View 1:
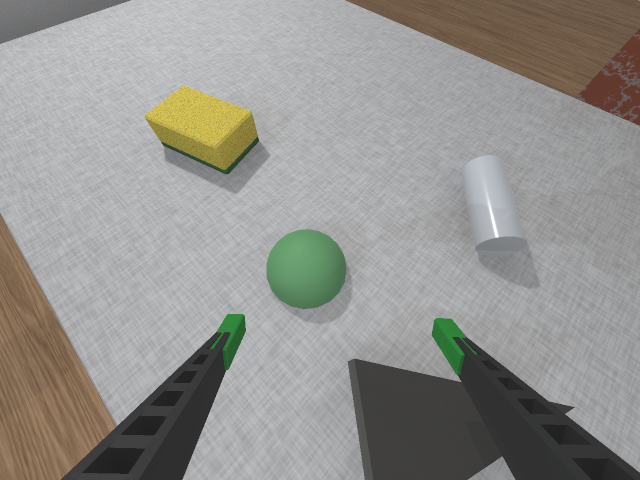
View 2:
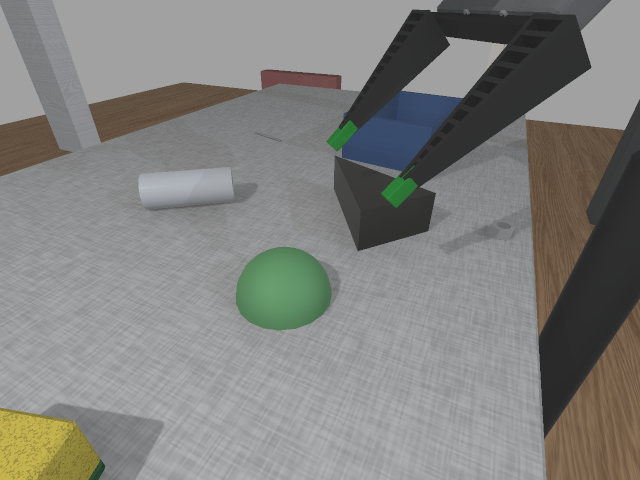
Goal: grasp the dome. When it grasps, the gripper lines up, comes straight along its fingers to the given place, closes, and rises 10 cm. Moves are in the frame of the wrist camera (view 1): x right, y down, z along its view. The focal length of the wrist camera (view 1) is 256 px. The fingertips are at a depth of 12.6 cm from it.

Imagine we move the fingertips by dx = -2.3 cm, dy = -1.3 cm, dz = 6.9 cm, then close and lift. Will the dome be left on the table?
Yes
